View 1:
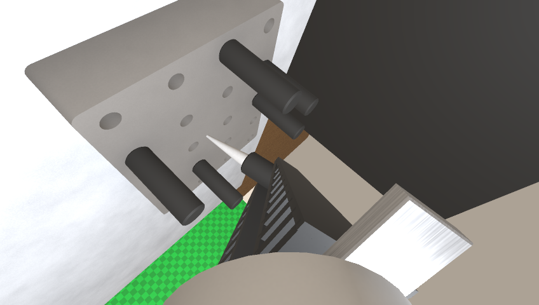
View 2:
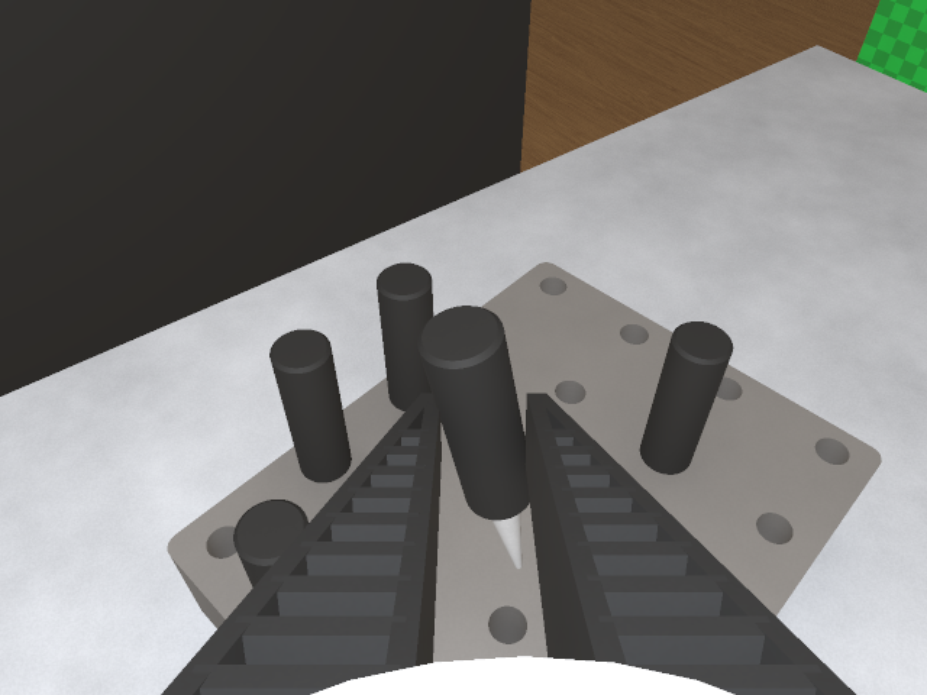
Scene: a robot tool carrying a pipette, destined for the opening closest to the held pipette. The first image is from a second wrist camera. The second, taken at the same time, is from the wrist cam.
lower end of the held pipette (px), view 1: (207, 135)
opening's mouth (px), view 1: (186, 120)
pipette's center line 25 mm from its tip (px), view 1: (235, 154)
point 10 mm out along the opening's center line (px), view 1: (196, 130)
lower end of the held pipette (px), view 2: (518, 565)
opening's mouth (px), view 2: (507, 624)
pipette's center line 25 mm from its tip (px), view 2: (505, 514)
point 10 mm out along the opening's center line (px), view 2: (509, 608)
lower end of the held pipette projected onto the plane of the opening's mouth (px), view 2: (515, 588)
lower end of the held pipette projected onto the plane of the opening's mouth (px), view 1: (194, 123)
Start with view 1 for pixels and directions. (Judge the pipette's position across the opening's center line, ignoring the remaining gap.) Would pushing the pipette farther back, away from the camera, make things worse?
Yes
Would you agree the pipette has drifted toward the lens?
No
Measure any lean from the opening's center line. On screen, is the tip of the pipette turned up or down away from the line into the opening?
down
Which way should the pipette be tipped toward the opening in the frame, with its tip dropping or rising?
rising
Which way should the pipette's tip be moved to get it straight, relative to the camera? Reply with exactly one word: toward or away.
toward
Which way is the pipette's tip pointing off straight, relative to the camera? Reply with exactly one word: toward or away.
away
